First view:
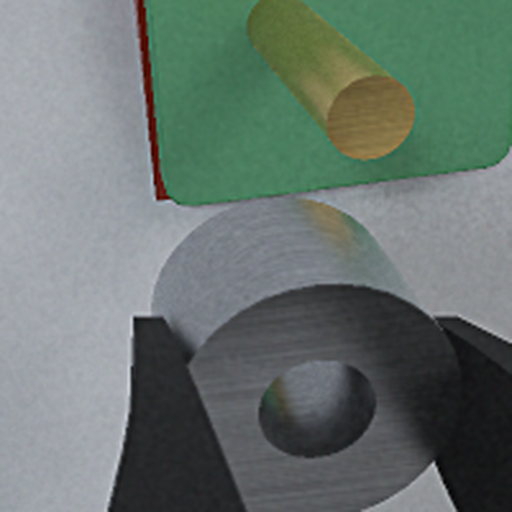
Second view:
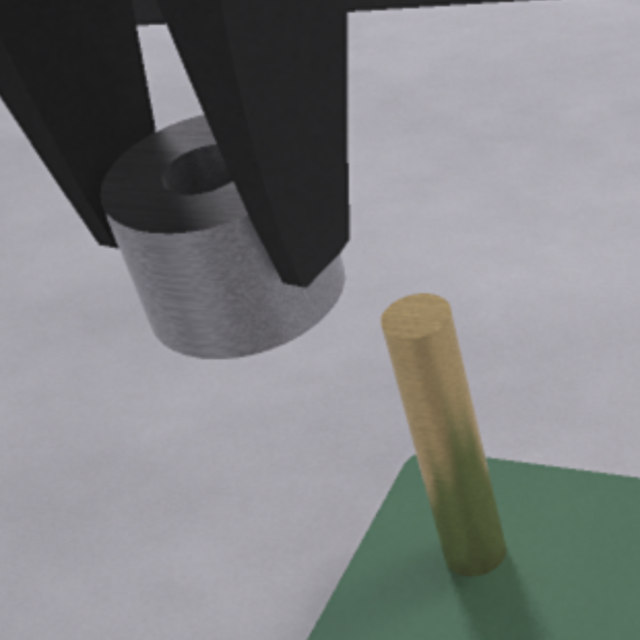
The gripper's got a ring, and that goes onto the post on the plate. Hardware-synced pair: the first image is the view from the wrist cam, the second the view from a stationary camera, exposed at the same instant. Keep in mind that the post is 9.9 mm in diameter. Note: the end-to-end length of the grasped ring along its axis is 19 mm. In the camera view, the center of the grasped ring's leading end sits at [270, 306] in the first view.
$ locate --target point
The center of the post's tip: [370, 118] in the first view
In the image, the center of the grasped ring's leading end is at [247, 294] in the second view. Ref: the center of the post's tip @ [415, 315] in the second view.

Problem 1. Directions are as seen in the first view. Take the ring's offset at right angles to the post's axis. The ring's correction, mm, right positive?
12.6 mm
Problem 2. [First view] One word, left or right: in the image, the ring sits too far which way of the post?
left
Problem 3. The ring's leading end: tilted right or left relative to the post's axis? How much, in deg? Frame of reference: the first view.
0°
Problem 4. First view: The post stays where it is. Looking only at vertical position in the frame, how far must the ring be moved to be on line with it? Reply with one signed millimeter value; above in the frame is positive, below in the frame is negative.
+16.9 mm
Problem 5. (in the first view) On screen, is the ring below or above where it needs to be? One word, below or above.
below
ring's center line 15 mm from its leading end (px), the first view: [304, 383]
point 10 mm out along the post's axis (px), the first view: [399, 147]
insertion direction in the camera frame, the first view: [0.00, -0.43, 0.90]
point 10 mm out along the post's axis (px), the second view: [401, 257]
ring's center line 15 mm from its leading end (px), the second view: [215, 199]
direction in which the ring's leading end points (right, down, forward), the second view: [0.17, 0.72, 0.67]
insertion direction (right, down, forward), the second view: [0.17, 0.72, 0.67]
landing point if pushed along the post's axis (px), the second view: [274, 375]
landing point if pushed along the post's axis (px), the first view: [246, 252]
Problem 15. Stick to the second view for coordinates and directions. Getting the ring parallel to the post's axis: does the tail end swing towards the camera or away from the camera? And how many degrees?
away, 1°
